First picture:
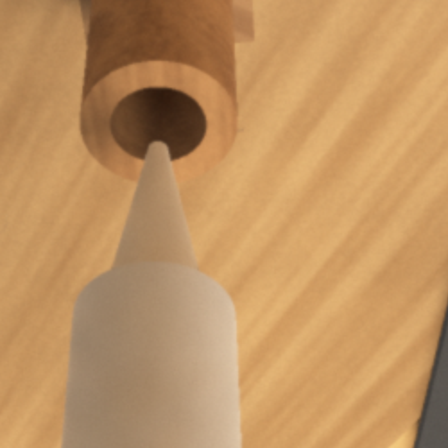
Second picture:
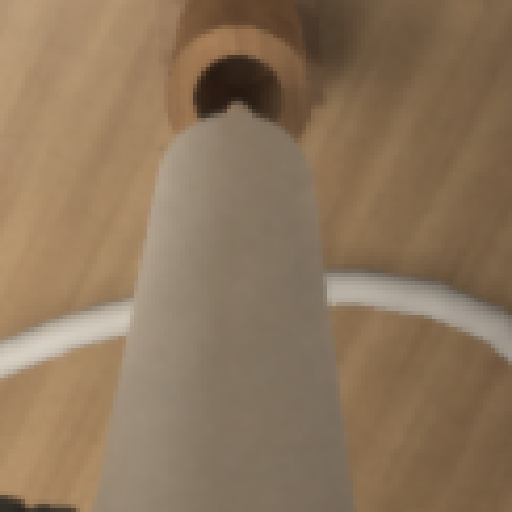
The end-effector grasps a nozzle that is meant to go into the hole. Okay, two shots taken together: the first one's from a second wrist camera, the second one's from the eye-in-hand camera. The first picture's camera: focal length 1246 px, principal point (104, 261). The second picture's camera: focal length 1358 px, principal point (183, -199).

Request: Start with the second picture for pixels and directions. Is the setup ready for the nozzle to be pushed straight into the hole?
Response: Yes. It's lined up and straight, so slide it straight in.
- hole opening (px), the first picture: (158, 125)
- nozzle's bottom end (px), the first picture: (157, 148)
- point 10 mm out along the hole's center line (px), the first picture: (156, 195)
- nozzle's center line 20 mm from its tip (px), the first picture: (154, 304)
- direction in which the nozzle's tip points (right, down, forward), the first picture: [0.04, -0.71, 0.71]
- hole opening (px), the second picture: (238, 98)
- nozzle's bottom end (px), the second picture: (237, 111)
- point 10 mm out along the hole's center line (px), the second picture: (237, 129)
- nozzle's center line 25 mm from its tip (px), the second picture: (234, 205)
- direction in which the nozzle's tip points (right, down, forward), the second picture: [0.05, -0.08, 1.00]
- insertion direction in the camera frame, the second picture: [0.05, -0.08, 1.00]
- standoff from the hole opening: 3.7 mm
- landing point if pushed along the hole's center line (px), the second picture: (238, 100)
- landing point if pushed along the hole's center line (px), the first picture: (158, 124)
